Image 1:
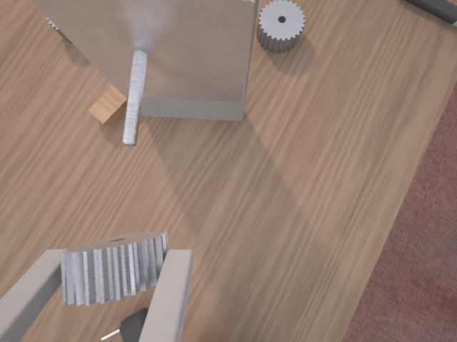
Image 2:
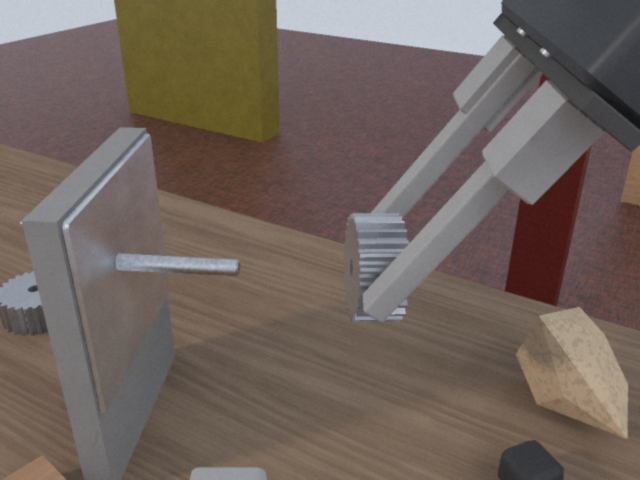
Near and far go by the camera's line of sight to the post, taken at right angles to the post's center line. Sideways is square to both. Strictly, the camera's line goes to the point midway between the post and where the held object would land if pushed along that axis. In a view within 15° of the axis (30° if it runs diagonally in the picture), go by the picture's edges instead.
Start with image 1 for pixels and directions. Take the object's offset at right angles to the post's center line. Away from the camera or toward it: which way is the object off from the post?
toward
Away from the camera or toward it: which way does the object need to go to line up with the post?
away
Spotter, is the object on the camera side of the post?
Yes
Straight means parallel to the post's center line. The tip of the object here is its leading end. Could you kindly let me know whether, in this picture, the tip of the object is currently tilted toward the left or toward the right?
The tip is tilted toward the left.
